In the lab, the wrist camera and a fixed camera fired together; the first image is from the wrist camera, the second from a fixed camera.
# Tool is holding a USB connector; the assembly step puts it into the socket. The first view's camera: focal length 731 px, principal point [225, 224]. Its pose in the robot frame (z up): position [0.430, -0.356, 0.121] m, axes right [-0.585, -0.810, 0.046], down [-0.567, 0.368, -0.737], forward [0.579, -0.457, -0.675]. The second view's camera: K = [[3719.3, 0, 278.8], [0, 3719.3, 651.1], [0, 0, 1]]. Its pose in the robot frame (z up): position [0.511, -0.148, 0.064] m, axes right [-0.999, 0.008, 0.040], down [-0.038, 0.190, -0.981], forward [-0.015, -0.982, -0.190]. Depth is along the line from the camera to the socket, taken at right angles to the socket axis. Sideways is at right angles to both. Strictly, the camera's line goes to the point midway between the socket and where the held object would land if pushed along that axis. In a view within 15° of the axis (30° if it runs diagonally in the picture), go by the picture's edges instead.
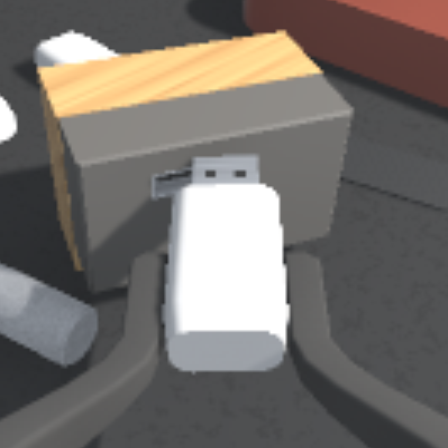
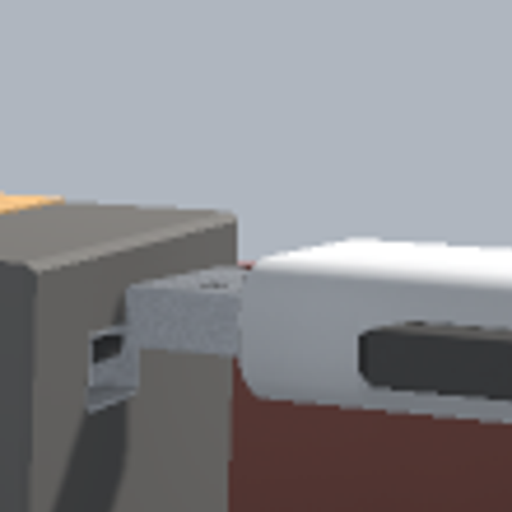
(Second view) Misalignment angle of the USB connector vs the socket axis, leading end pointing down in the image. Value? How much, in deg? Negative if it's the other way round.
-1.0

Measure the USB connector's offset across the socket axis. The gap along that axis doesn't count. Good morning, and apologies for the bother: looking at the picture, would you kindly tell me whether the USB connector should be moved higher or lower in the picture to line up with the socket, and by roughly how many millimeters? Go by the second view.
Lower, by 5 mm

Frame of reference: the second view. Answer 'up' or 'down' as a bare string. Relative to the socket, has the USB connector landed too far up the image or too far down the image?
up

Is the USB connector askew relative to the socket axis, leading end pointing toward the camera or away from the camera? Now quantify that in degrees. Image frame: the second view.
21.6° away

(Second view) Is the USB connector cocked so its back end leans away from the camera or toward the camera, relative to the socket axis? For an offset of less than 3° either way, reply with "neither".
Toward

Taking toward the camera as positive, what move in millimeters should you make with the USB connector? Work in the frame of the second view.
7 mm

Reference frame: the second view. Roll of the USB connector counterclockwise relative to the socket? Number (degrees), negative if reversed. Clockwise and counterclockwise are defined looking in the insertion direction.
+3.7

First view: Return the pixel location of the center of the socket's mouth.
[184, 180]

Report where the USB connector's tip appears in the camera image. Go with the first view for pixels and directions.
[225, 165]

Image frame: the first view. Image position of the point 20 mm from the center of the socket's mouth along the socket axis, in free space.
[222, 250]

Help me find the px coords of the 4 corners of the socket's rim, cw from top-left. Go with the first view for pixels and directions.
[152, 177], [214, 164], [214, 184], [153, 197]

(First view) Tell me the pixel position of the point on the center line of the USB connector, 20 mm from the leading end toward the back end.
[225, 235]

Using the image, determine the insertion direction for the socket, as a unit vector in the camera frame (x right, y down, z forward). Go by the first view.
[-0.37, -0.64, 0.67]

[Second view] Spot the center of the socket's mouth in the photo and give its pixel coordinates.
[113, 364]

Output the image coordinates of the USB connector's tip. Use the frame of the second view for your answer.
[174, 306]

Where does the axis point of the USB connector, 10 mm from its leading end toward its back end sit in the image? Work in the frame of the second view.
[284, 315]

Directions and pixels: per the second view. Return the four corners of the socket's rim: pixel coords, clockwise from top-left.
[90, 339], [138, 323], [136, 389], [88, 407]

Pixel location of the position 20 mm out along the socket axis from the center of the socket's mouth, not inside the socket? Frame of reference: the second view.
[383, 383]

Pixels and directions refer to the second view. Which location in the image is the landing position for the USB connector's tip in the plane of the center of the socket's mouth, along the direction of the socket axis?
[143, 304]

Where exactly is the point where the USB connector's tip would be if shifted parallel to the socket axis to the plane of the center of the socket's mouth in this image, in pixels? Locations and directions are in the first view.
[221, 157]
